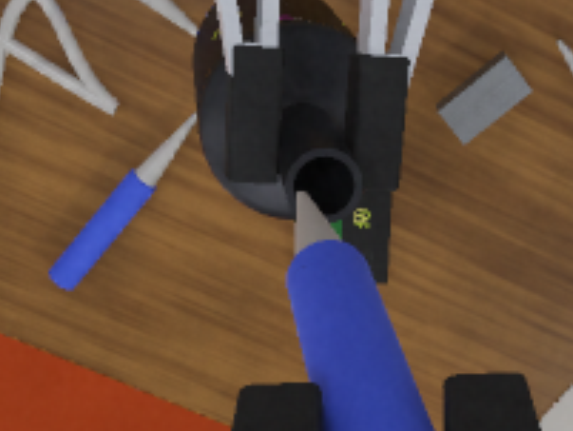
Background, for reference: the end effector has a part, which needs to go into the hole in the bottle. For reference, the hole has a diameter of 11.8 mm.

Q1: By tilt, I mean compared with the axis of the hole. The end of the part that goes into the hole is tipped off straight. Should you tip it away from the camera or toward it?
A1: away
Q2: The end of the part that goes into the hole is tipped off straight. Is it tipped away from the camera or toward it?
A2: toward
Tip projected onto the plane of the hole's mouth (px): x=300, y=192
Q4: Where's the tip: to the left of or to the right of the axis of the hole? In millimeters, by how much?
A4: Left, 5 mm
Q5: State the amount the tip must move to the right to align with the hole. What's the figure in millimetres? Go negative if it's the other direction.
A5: +5
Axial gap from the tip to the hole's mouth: 2 mm
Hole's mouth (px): x=324, y=186
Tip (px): x=302, y=195
